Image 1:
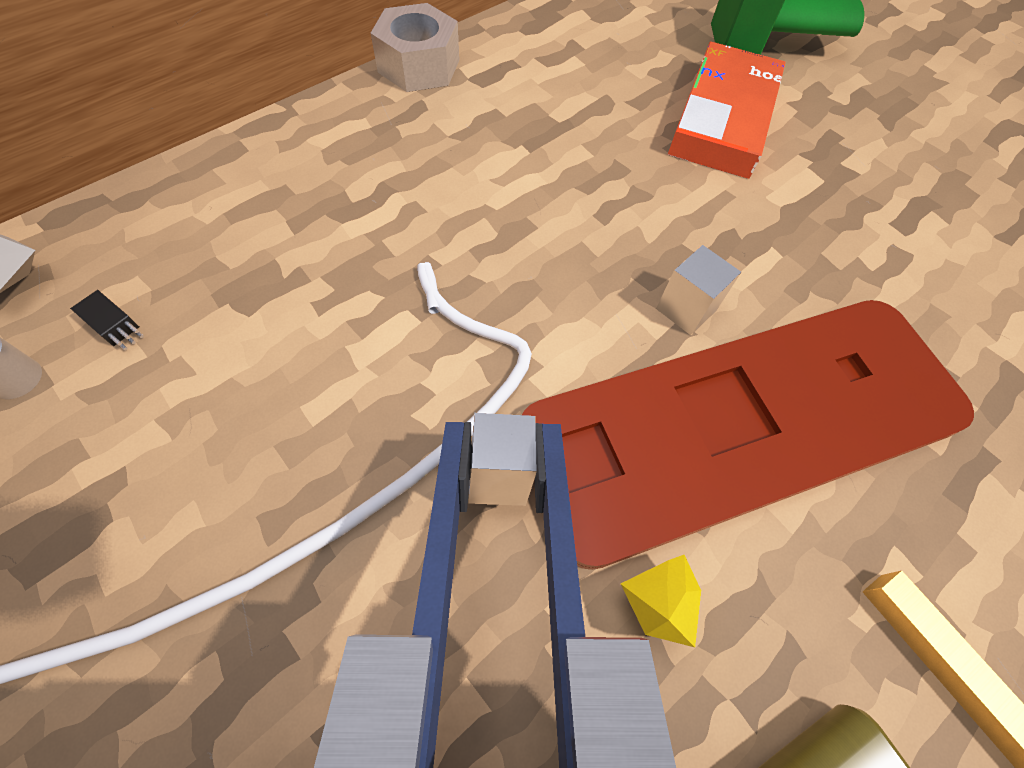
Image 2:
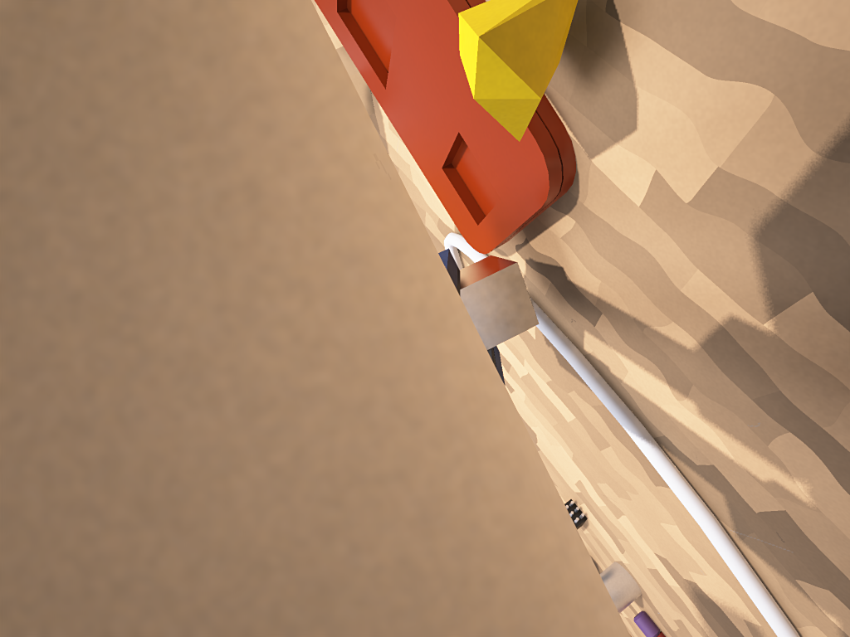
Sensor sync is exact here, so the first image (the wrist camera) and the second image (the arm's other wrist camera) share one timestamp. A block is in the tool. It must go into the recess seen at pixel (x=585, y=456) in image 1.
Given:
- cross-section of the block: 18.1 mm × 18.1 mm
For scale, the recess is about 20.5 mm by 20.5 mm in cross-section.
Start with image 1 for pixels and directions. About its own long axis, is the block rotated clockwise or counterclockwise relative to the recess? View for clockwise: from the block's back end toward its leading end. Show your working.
Across its leading end, its midline runs from x=469, y=477 to x=525, y=479
Matched to the recess, that would run from x=470, y=486 to x=523, y=470
So it's rolled about 20° clockwise
Answer: clockwise
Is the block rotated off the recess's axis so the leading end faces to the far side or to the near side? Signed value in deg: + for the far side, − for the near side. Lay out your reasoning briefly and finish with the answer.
Leading end at x=497, y=478
20 mm back along its center line: x=503, y=449
If it were straight, that would be at x=498, y=457
The difference has a component of 9.3 px to the far side
At about 3.24 px/mm, that's 9.3 / 3.24 = 2.9 mm
Its back end leans asin(2.9 / 20) = 8° that way, so its leading end points to the near side
Answer: -8
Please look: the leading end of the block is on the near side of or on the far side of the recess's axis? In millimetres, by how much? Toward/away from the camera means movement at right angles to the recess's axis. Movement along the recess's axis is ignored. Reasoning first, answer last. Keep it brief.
Image 1: leading end at x=497, y=478, recess at x=585, y=456
Image 2: leading end at x=514, y=287, recess at x=469, y=182
Let g be the gap along the axis, d the offset away from image 1's camera, and s the offset to the right in image 1
s ≈ -26.2 mm
In image 1 it looks -18.9 mm out along the axis: 0.38 g + 0.91 d + 0.17 s = -18.9
In image 2 it looks 1.6 mm out along the axis: 0.9 g + 0.4 d - 0.17 s = 1.6
Solving: g = 4.8 mm, d = -17.9 mm
Answer: near side, 17.9 mm
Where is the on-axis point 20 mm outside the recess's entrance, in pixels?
x=596, y=434
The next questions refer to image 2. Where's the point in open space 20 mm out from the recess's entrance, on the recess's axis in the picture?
x=409, y=215
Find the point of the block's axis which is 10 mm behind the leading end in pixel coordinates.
x=482, y=303
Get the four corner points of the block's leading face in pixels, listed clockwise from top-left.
x=491, y=255, x=517, y=262, x=539, y=324, x=511, y=309
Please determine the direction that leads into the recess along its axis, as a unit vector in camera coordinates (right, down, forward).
[0.83, -0.51, 0.22]
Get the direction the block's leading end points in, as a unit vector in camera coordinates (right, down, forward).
[0.89, -0.43, 0.12]
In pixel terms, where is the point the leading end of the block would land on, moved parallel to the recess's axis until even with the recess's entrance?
x=528, y=279
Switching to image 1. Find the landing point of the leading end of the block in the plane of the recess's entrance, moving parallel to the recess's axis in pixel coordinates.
x=497, y=482
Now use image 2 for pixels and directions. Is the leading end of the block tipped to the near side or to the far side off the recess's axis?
near side
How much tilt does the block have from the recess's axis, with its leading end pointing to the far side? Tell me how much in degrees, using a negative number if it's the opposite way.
-7
